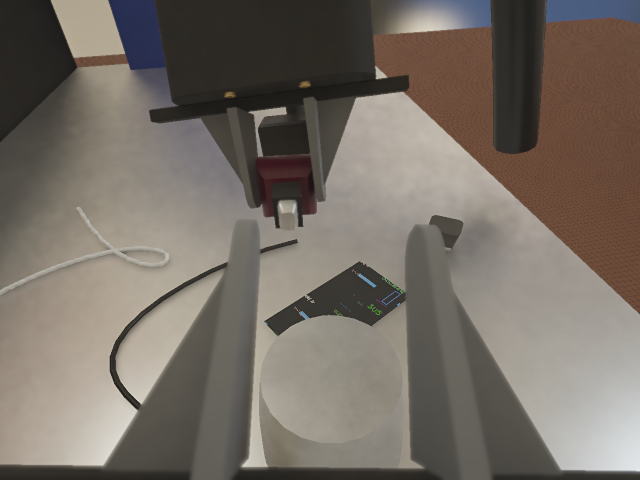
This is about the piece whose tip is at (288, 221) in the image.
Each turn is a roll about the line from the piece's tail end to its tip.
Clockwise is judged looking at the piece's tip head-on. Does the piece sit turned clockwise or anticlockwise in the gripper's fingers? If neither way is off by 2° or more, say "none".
clockwise
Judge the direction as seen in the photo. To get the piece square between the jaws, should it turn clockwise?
no
